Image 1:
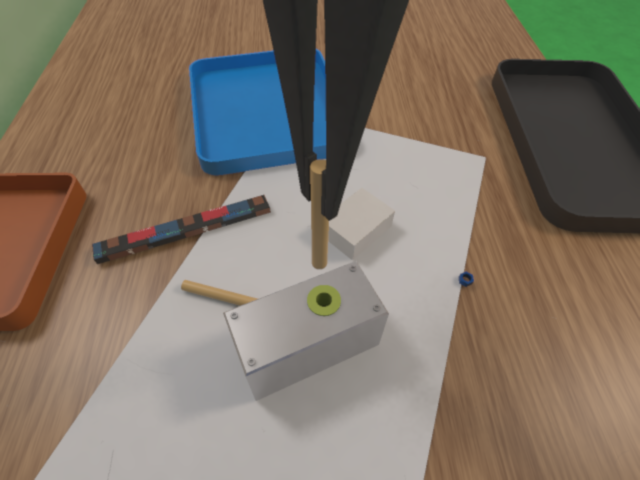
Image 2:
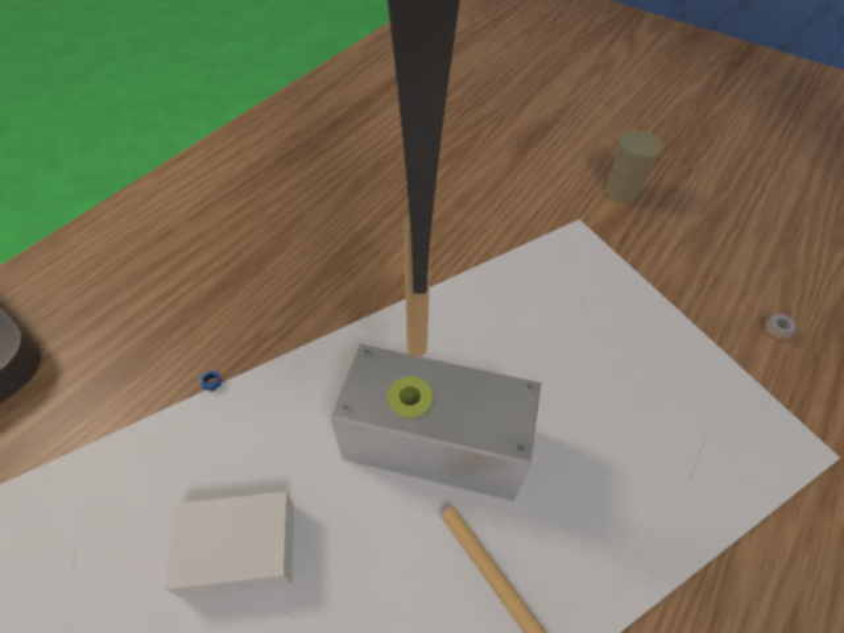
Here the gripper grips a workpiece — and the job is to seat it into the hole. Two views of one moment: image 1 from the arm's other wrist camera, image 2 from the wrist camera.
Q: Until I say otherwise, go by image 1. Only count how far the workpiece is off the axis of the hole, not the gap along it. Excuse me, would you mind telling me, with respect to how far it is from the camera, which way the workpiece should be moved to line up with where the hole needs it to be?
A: Farther from the camera
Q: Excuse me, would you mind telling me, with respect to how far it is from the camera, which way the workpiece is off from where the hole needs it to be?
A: Too near the camera
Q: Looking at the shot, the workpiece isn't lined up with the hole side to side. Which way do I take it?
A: Right
